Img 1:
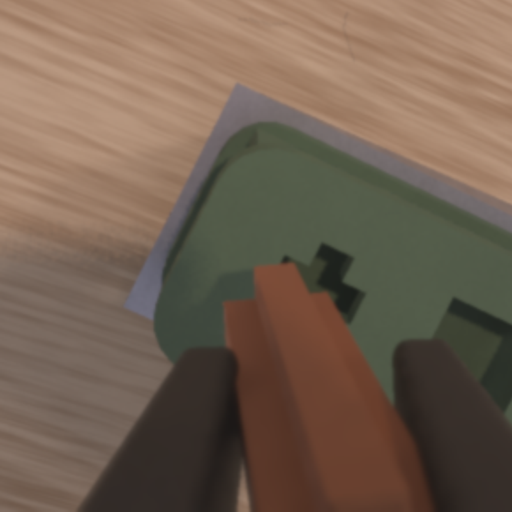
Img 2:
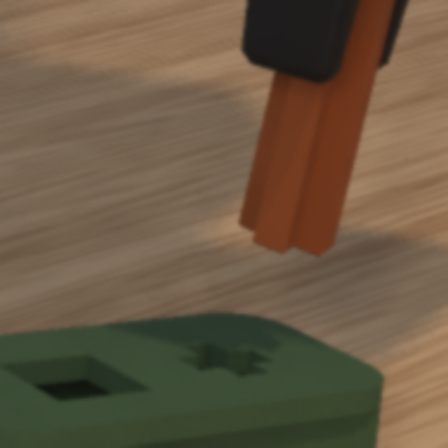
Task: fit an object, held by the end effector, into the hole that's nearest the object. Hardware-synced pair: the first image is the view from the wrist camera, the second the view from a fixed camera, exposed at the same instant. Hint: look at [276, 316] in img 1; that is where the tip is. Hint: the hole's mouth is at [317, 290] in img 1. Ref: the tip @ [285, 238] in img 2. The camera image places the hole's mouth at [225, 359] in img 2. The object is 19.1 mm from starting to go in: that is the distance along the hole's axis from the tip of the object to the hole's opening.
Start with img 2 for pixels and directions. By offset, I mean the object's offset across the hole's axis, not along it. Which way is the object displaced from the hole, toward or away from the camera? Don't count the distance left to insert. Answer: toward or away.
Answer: away

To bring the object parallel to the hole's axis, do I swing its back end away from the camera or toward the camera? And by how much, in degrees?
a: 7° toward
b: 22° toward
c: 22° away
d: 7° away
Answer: d

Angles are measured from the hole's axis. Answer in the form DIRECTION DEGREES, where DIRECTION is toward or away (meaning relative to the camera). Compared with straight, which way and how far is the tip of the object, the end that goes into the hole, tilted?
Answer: away 7

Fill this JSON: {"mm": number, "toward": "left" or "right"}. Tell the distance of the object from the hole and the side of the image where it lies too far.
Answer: {"mm": 7.1, "toward": "right"}

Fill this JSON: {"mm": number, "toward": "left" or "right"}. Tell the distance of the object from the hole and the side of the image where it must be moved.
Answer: {"mm": 7.1, "toward": "left"}

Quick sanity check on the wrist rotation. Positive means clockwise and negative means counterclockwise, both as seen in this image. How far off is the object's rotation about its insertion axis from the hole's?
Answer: -29°

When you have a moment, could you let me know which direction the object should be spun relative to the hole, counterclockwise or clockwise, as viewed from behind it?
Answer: Clockwise

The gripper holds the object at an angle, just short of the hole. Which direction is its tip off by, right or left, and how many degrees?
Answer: Left, 7 degrees

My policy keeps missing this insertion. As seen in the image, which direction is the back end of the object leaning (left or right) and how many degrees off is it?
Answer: Right, 7 degrees

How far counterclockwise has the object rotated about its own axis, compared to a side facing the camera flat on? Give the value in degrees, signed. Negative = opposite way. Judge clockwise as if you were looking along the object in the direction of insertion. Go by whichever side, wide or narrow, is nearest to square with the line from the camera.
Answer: -18
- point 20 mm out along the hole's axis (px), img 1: [329, 350]
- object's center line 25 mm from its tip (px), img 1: [298, 380]
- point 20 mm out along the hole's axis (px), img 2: [239, 234]
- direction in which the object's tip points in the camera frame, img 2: [-0.20, 0.96, 0.21]
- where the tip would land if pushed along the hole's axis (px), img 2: [271, 356]
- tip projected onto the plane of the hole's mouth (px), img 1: [271, 262]

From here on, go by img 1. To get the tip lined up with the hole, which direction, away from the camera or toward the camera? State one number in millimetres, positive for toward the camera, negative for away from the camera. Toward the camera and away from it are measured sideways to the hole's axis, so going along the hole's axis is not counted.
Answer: -5.7

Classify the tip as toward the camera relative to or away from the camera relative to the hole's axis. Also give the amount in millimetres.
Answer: 5.7 mm toward
